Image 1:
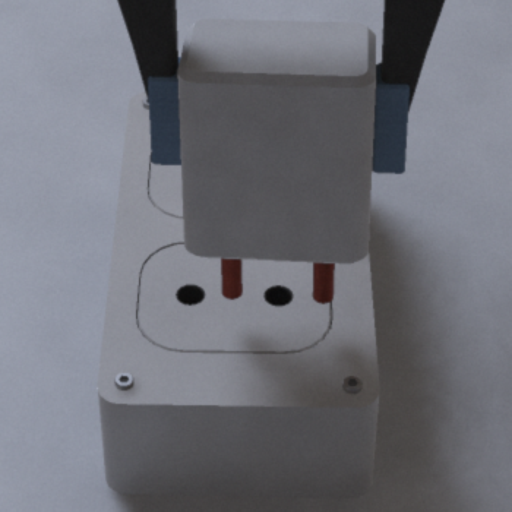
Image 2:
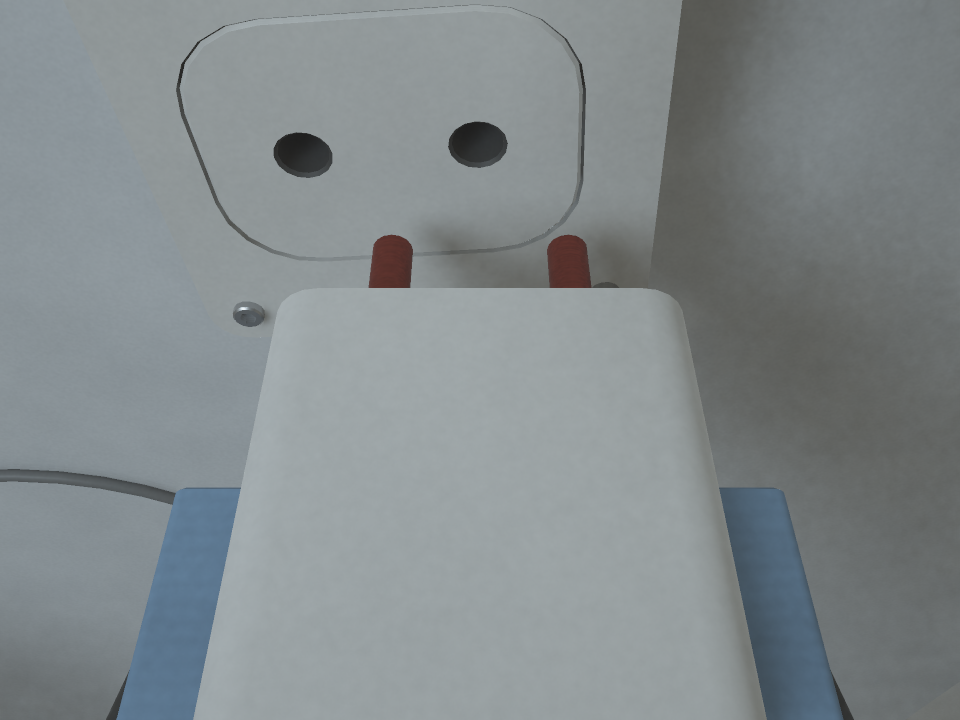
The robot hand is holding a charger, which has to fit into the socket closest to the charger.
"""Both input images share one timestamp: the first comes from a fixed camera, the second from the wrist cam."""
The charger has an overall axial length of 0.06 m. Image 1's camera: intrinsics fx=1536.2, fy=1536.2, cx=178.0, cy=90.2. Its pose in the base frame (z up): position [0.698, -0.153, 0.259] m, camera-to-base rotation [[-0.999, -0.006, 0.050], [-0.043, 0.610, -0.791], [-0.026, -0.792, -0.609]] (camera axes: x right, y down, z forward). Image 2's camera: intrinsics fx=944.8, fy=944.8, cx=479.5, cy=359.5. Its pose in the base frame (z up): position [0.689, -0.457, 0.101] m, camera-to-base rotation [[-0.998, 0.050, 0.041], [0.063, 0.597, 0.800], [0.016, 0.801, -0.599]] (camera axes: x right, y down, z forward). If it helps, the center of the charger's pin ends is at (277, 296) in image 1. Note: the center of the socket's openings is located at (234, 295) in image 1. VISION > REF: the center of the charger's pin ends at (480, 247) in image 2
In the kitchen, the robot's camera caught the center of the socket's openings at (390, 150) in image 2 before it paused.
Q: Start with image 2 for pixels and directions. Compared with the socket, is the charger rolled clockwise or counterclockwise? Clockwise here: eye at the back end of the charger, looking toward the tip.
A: clockwise
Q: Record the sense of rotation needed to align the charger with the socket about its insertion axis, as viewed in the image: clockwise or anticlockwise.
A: anticlockwise
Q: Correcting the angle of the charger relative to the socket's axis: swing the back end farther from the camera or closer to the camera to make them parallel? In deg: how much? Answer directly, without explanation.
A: farther, 5.7 deg
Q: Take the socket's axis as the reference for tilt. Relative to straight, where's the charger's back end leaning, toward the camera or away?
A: It's leaning toward the camera.
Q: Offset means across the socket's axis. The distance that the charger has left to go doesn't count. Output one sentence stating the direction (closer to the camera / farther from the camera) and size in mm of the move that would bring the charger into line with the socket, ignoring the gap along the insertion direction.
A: Move it 6.7 mm closer to the camera.
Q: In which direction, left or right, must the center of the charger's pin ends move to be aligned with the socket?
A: left
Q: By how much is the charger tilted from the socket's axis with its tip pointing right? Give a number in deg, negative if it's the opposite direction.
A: 1.2
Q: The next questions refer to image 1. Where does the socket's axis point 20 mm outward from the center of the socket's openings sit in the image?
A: (234, 227)
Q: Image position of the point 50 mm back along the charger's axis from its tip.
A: (278, 93)
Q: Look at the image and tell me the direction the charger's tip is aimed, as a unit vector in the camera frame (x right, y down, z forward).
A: [0.03, 0.85, 0.53]
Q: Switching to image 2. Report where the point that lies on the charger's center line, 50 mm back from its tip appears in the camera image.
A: (480, 692)
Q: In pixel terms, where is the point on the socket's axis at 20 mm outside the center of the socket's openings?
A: (381, 290)
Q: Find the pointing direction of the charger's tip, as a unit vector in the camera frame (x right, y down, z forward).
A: [0.00, -0.74, 0.68]
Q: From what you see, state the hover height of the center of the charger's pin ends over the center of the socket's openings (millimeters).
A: 7.6 mm
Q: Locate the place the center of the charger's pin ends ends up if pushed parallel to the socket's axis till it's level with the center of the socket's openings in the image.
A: (478, 198)
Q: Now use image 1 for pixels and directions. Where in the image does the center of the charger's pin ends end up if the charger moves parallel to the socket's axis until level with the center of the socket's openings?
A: (277, 322)
